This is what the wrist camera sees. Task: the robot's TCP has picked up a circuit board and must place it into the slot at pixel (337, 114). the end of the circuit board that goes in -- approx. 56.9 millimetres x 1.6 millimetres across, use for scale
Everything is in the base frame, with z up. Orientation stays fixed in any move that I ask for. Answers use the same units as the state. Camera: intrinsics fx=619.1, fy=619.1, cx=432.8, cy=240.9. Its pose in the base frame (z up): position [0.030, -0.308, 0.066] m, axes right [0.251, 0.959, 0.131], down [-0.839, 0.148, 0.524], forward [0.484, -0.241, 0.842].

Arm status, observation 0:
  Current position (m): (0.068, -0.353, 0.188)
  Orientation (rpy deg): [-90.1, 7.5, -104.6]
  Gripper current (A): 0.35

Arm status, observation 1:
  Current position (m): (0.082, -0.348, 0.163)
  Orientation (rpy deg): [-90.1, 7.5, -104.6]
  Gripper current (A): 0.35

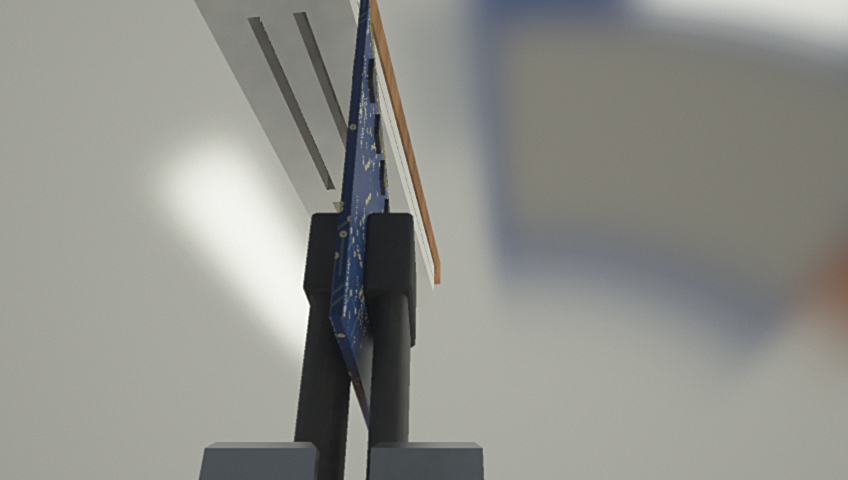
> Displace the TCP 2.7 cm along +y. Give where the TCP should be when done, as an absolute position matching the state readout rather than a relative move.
(0.082, -0.321, 0.163)
